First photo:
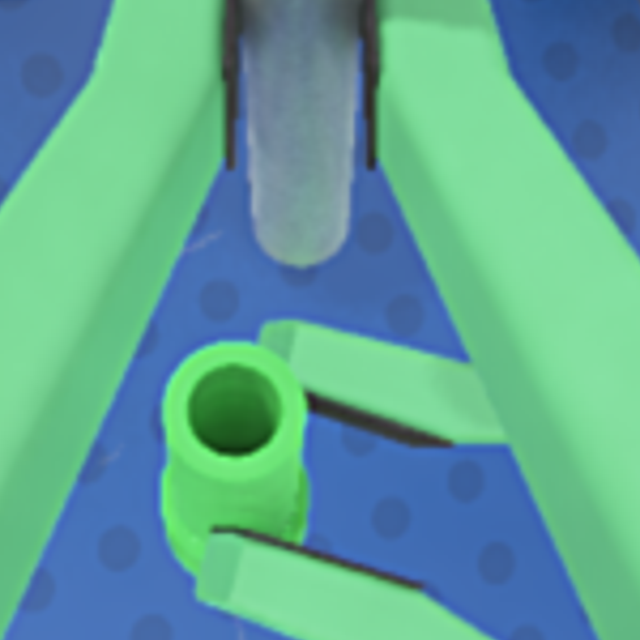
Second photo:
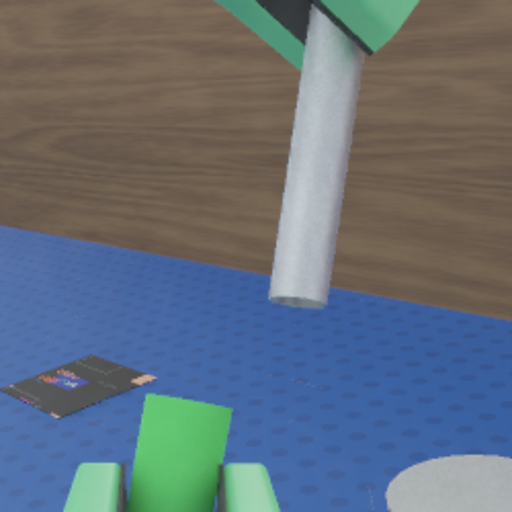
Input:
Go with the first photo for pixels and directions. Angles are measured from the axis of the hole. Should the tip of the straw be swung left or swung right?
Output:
It should be swung left.

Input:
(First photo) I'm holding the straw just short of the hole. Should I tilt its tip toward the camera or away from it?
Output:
Toward the camera.

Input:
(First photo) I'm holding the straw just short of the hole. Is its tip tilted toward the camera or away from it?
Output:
Away from the camera.

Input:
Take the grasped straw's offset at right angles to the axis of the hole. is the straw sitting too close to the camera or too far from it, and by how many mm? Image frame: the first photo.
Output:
too far from the camera, 14 mm

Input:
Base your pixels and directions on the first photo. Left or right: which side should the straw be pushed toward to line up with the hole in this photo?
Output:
left

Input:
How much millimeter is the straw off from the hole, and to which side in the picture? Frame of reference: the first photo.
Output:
6 mm to the right

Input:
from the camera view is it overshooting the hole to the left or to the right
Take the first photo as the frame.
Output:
to the right
